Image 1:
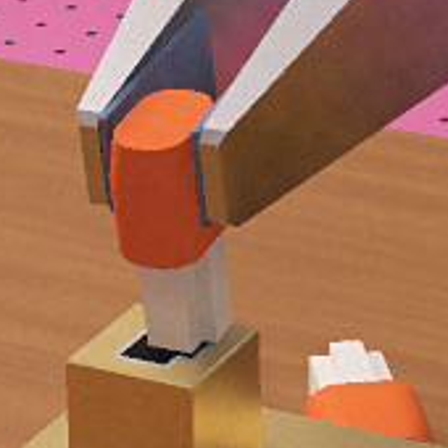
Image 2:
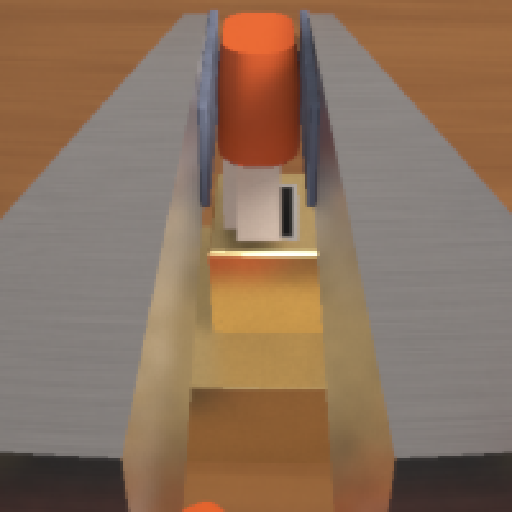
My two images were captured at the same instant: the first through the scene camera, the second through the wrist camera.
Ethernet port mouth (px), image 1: [163, 342]
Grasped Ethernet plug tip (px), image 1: [188, 327]
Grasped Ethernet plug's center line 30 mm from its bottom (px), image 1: [165, 137]
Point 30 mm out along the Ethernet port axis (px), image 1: [158, 137]
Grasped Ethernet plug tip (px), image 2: [258, 221]
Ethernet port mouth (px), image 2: [271, 211]
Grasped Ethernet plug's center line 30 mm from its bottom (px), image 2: [258, 49]
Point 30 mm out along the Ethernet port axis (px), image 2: [270, 57]
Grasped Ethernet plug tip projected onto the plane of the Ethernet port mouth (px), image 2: [258, 226]
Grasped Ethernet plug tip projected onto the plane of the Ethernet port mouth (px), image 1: [188, 334]
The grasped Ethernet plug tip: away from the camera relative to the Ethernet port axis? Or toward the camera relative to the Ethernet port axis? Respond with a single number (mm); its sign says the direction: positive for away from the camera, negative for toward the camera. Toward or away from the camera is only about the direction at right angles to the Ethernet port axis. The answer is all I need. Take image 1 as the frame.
2.3
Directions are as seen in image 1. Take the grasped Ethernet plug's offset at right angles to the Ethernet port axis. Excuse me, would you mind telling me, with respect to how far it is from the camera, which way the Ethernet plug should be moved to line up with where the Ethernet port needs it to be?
Nearer the camera
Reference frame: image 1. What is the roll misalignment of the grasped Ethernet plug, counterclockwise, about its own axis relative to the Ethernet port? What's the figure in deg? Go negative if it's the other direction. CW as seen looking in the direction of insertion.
2
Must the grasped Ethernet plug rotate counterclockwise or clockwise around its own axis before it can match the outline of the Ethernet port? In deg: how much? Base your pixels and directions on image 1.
Clockwise, 2°
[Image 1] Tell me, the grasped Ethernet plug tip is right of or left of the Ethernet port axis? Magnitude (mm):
Right, 3.5 mm
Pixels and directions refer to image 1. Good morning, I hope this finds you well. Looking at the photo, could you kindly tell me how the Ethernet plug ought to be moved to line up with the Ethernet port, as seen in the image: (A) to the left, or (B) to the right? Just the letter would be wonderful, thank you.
A
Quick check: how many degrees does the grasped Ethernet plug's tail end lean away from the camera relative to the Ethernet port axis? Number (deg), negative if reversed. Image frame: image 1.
-8
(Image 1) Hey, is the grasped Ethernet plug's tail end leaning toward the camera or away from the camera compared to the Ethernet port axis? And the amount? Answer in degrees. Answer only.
Toward, 8°
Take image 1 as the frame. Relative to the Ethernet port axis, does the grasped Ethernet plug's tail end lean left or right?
Left
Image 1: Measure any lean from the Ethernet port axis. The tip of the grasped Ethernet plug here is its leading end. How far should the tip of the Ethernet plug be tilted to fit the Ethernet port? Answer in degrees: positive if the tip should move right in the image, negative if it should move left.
-5°
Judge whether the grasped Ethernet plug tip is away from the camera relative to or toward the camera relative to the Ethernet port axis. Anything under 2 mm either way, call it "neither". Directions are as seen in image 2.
Toward
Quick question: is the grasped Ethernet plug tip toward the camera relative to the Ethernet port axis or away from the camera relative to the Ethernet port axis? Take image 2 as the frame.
Toward
